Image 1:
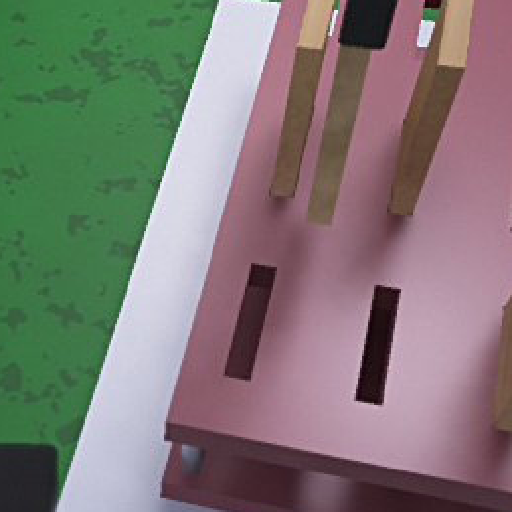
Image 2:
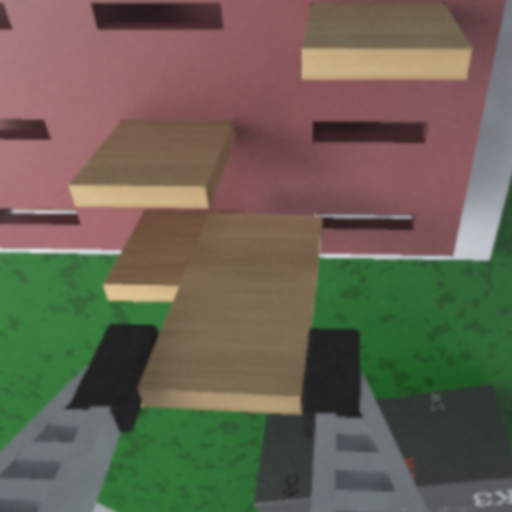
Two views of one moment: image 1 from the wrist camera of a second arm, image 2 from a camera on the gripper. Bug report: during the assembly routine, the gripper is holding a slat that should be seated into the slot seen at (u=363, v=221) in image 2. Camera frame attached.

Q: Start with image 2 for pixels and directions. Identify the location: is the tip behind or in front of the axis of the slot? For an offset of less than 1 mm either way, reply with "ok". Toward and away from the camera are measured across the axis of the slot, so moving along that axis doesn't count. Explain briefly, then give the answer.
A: Image 2: tip at [266, 222], slot at [363, 221]
Image 1: tip at [329, 172], slot at [251, 319]
Let g be the gap along the axis, d the offset away from image 2's camera, and s the offset to the right in image 2
s ≈ -27.7 mm
In image 2 it looks -1.7 mm out along the axis: 0.49 g + 0.86 d + 0.15 s = -1.7
In image 1 it looks 31.7 mm out along the axis: 0.63 g + 0.09 d - 0.77 s = 31.7
Solving: g = 17.5 mm, d = -7.1 mm
Answer: in front
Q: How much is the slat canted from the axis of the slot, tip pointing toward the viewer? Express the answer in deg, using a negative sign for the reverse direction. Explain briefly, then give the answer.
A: Tip at [266, 222]
50 mm back along its center line: [233, 351]
If it were straight, that would be at [239, 348]
The difference has a component of 4.3 px away from the viewer
At about 3.6 px/mm, that's 4.3 / 3.6 = 1.2 mm
Its tail end leans asin(1.2 / 50) = 1° that way, so its tip points toward the viewer
Answer: 1
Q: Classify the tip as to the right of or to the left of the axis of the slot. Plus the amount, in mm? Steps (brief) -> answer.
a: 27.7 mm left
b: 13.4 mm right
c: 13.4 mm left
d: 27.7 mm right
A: Tip at [266, 222], slot at [363, 221]
Gap along the axis ≈ 17.4 mm
Pushed straight in, it lands at [272, 192]
Its miss has a component of 93.0 px to the left
Scale that way ≈ 3.36 px/mm
Offset = 93.0 / 3.36 = 27.7 mm
Answer: a
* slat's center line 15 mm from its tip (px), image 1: [342, 111]
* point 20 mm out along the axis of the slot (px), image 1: [262, 254]
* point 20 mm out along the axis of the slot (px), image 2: [365, 258]
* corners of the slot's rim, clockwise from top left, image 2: [312, 212], [415, 213], [413, 230], [312, 228]
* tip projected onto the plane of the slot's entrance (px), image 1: [314, 232]
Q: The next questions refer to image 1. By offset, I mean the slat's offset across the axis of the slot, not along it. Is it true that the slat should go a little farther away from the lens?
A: No
